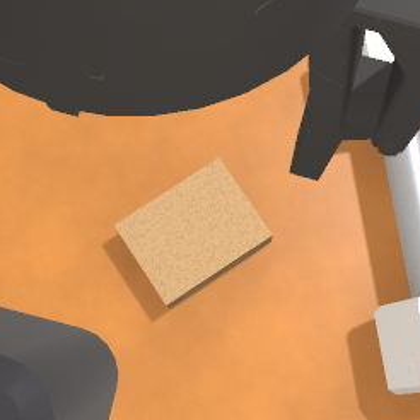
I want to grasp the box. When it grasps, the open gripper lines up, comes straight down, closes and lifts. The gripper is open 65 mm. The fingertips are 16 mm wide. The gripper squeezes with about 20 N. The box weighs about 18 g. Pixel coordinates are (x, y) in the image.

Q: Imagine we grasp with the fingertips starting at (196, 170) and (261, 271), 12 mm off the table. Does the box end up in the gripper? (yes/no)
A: yes
